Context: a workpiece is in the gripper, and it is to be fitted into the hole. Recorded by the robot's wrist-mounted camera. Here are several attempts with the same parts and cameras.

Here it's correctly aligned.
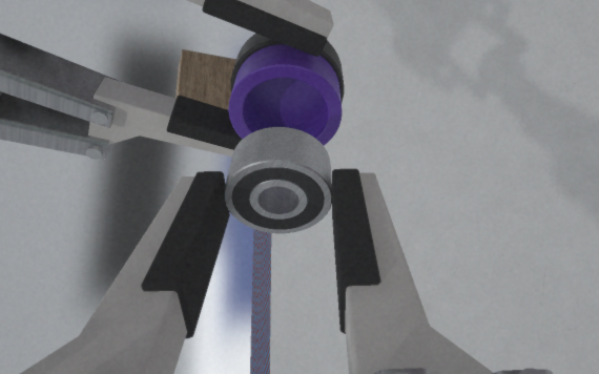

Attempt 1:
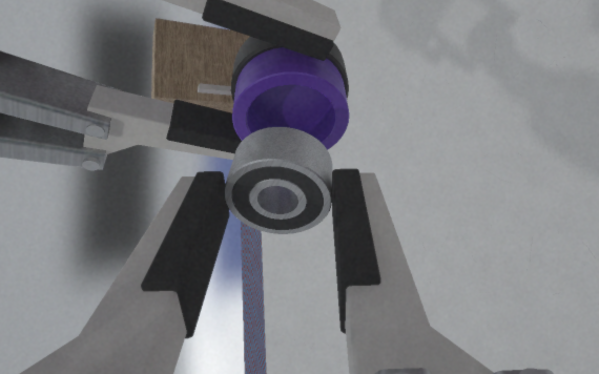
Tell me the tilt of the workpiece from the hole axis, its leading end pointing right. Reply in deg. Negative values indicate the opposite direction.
7
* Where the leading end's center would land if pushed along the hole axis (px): (283, 120)
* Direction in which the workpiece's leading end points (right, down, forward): [0.03, -0.62, 0.79]

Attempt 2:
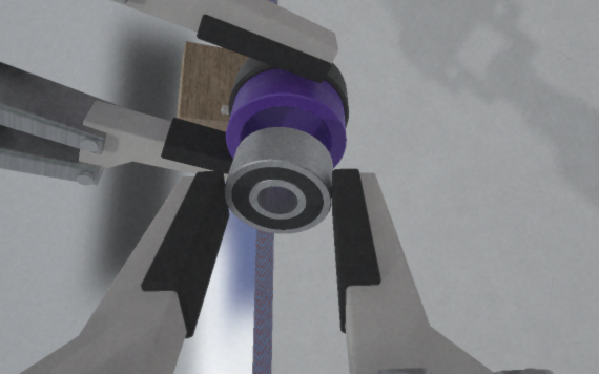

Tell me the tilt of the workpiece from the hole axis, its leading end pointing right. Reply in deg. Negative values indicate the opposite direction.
4
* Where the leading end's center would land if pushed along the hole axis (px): (286, 137)
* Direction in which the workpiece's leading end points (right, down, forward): [0.04, -0.63, 0.78]

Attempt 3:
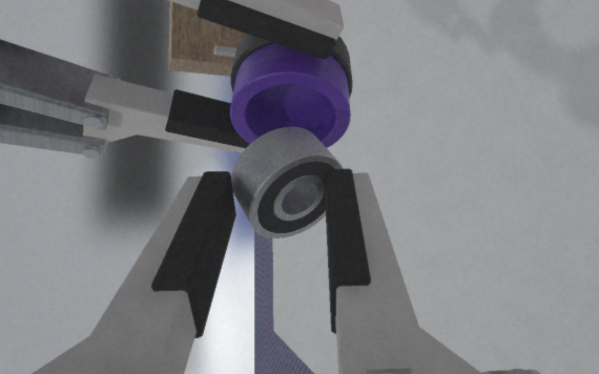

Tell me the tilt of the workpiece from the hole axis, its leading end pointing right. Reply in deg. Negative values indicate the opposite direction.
-28
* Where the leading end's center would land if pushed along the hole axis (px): (281, 120)
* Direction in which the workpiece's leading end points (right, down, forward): [-0.51, -0.54, 0.67]

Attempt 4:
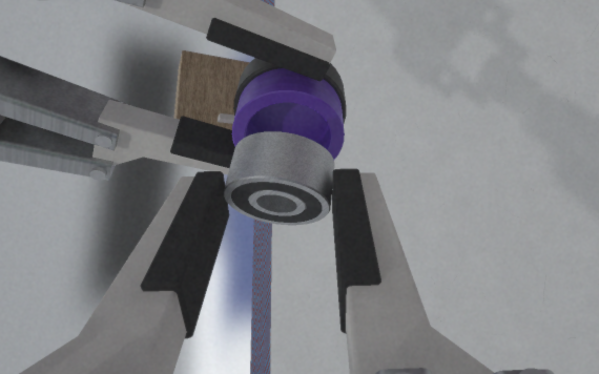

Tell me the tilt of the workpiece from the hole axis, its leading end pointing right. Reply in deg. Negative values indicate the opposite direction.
5
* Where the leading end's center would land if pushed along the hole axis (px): (288, 116)
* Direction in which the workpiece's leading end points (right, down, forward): [0.10, -0.82, 0.57]

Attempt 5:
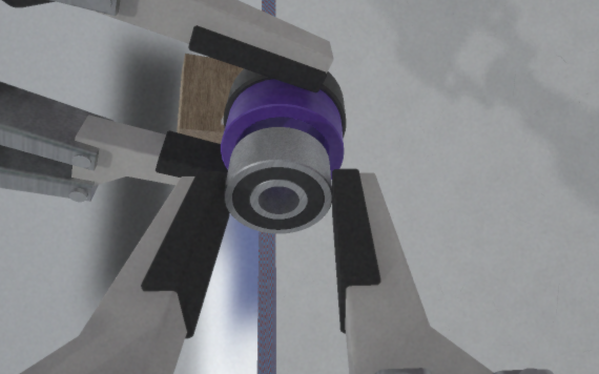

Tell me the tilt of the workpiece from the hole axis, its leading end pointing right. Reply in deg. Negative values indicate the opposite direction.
-2
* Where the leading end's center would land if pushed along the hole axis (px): (282, 147)
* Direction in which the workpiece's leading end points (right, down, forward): [-0.06, -0.63, 0.78]

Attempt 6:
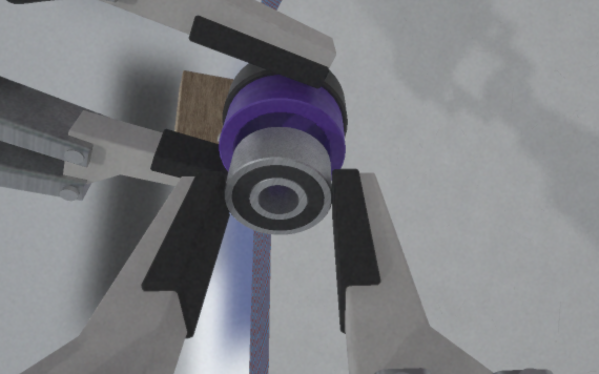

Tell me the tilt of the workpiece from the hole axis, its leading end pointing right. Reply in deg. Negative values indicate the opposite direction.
0
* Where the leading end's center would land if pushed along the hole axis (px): (282, 153)
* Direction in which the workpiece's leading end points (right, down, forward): [-0.03, -0.59, 0.81]

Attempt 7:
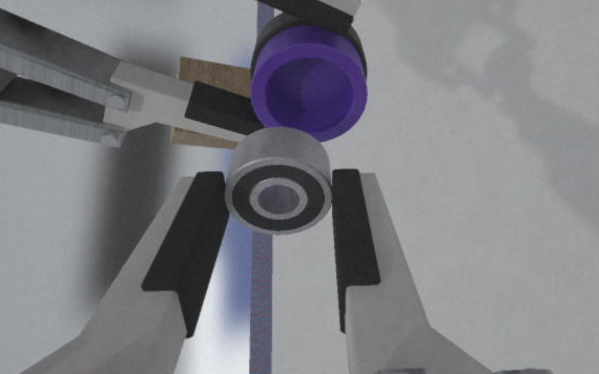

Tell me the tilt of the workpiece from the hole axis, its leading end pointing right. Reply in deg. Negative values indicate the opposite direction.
-1
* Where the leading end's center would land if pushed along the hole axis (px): (284, 119)
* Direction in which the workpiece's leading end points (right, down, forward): [-0.05, -0.59, 0.81]
